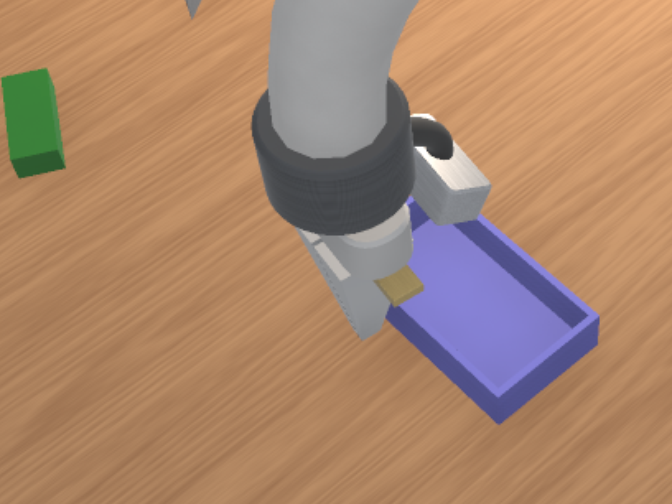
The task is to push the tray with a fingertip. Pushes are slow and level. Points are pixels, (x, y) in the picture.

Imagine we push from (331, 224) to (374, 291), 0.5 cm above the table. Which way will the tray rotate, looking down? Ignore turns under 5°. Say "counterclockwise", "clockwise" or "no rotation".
counterclockwise
